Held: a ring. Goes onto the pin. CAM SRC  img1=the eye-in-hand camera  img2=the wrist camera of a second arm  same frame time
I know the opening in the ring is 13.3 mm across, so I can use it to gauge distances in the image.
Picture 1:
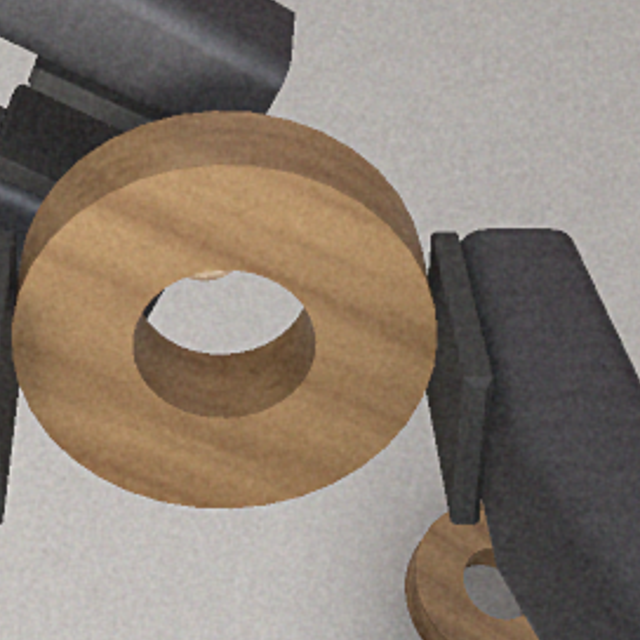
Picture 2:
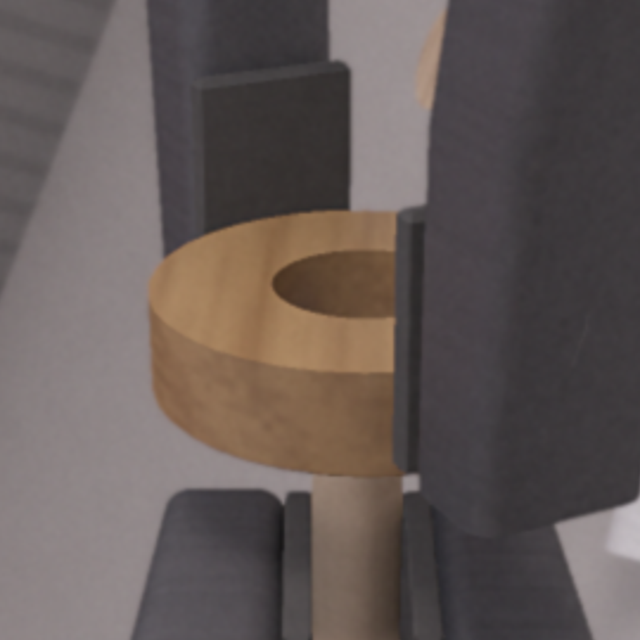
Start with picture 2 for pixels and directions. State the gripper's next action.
It's lined up and straight, so slide it straight on.
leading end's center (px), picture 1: (221, 283)
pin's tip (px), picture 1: (203, 254)
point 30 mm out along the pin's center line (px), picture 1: (204, 531)
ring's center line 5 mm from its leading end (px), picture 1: (223, 323)
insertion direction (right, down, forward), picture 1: [0.01, -0.45, 0.89]
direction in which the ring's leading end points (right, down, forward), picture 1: [0.00, -0.45, 0.89]
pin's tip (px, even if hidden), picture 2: (358, 418)
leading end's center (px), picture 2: (364, 380)
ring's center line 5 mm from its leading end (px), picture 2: (365, 316)
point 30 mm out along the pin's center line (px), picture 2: (363, 7)
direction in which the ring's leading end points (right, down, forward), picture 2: [0.01, 0.92, 0.40]
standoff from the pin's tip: 2 mm
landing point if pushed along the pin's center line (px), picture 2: (364, 407)
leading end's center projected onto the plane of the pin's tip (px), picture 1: (221, 267)
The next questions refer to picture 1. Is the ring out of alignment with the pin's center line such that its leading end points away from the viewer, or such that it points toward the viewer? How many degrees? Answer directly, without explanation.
0°
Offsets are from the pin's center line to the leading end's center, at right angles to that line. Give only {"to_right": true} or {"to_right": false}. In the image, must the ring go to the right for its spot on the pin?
{"to_right": false}
